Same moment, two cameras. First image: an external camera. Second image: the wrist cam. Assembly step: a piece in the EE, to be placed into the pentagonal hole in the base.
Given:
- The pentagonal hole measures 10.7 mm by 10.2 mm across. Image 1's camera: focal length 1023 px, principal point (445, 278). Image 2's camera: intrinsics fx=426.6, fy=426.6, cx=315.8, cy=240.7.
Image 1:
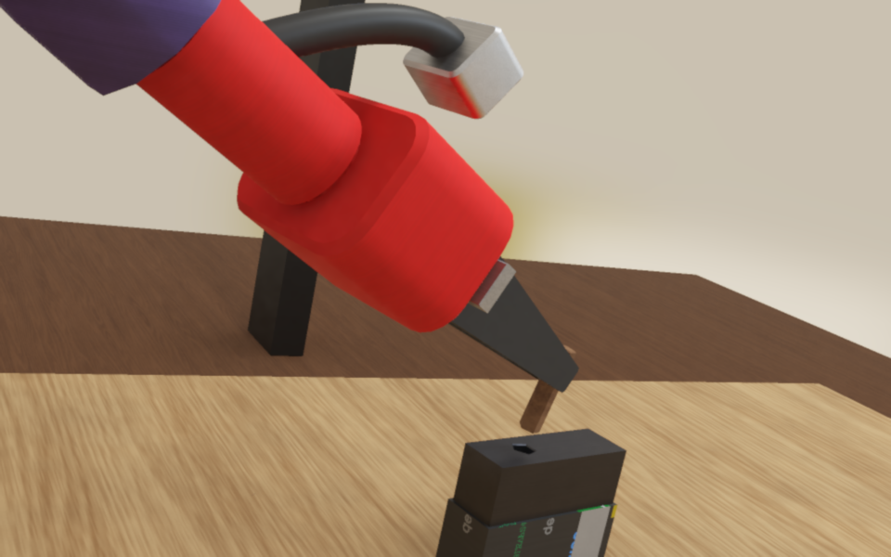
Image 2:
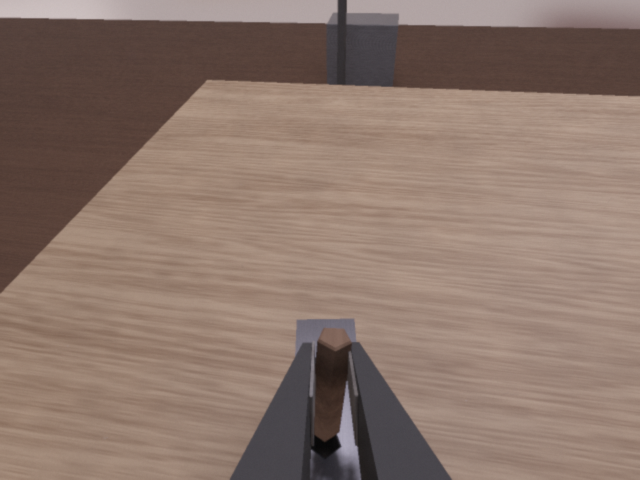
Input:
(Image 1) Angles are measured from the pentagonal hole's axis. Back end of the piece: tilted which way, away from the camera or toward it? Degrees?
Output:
Away from the camera, 4.8°

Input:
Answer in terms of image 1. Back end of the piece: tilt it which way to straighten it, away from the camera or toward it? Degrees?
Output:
Toward the camera, 4.8°

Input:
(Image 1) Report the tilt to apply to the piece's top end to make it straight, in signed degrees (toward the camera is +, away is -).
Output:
+4.8°

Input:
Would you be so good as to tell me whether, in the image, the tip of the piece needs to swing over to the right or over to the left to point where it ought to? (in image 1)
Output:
It needs to swing 11.4° over to the right.
